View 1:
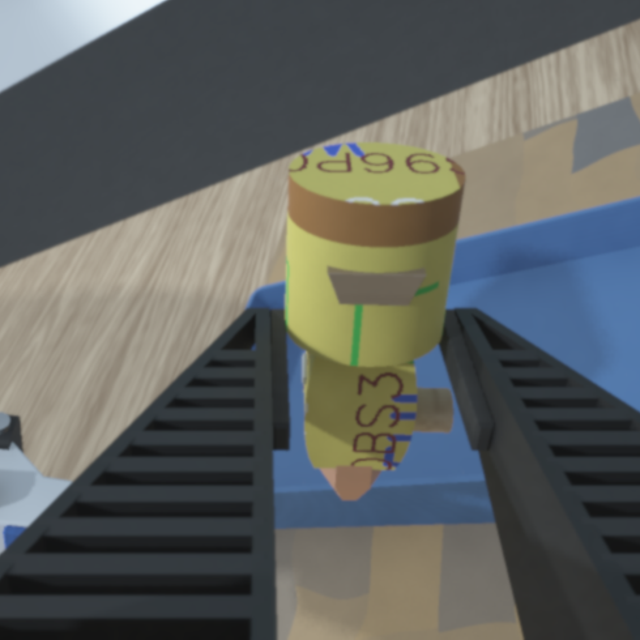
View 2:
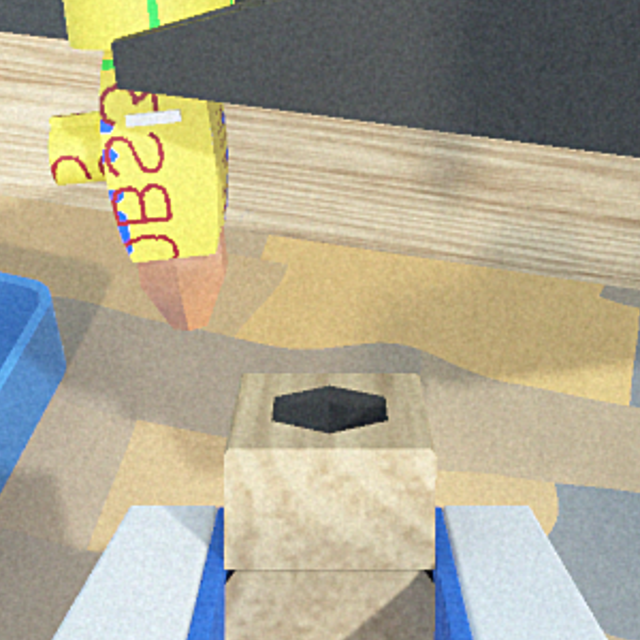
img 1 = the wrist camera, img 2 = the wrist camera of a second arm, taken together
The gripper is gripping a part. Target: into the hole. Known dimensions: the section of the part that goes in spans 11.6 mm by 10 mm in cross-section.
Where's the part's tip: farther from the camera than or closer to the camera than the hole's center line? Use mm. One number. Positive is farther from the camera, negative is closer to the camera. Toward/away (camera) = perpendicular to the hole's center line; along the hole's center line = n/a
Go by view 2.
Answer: 28

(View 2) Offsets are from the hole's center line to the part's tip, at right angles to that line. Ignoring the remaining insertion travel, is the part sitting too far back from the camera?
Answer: Yes.

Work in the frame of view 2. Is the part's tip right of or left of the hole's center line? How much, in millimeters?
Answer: left, 15 mm

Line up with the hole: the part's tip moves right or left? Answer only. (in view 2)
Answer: right

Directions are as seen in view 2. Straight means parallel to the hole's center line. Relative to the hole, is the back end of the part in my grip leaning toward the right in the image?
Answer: No

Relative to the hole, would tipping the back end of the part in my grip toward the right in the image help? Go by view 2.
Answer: Yes

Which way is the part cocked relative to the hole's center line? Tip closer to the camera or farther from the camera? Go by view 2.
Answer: farther

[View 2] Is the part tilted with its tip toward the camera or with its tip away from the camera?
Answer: It's tilted 3° with its tip away from the camera.
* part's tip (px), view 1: (348, 491)
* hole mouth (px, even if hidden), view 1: (185, 569)
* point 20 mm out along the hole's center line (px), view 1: (183, 493)
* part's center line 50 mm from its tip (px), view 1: (369, 245)
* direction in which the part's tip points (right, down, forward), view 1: [0.00, 0.84, 0.55]
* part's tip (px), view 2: (191, 323)
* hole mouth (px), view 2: (329, 408)
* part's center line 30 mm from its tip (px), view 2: (160, 82)
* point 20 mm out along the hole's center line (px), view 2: (329, 212)
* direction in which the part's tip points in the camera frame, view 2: [0.11, 0.99, 0.14]
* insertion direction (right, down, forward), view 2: [0.00, 1.00, 0.08]
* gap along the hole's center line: 0 mm
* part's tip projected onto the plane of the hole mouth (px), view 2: (191, 327)
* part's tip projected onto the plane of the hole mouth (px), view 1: (348, 492)
